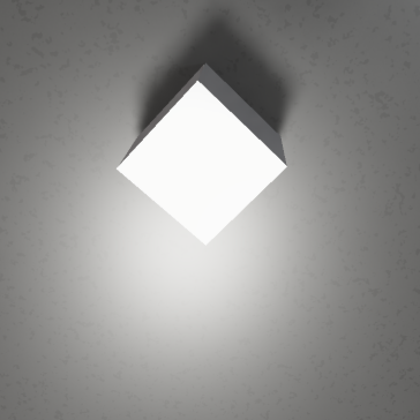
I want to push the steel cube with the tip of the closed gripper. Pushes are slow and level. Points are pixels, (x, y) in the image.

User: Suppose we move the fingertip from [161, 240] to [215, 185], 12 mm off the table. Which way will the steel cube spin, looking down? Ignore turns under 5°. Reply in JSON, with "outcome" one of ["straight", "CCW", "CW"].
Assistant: {"outcome": "CCW"}
